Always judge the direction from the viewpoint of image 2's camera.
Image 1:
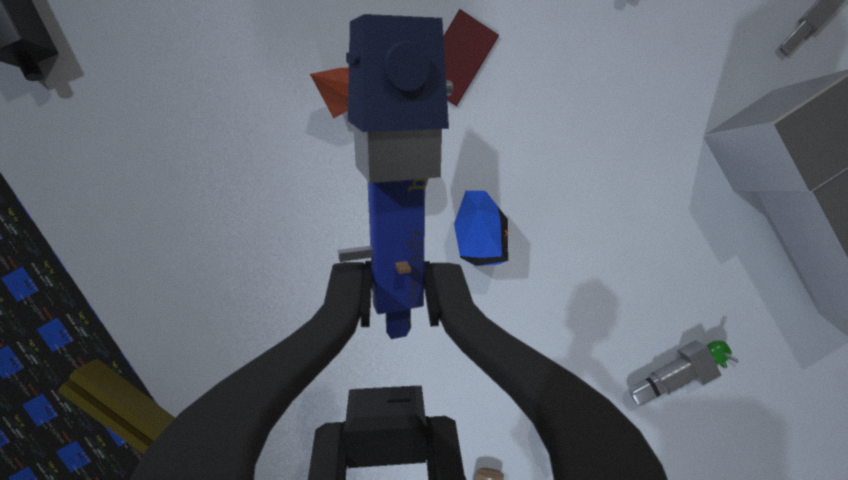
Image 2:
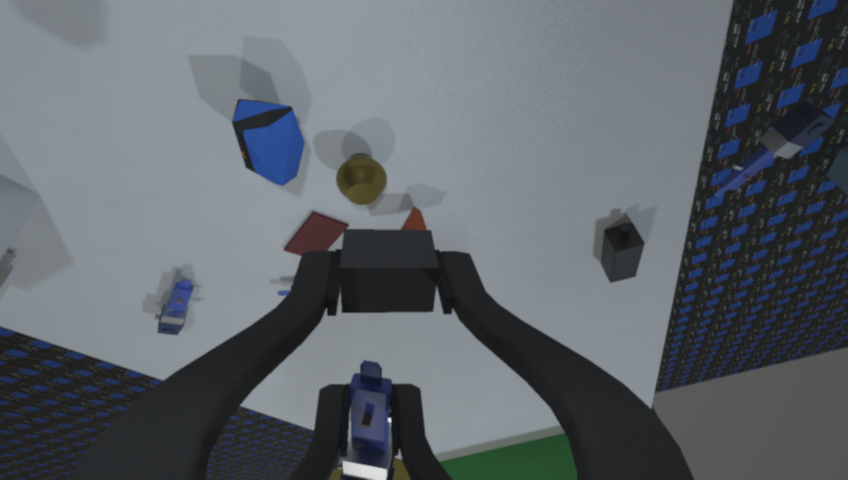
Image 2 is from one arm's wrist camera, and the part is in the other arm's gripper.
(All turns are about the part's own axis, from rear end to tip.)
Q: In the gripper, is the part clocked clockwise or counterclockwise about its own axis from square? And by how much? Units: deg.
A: clockwise, 14 deg
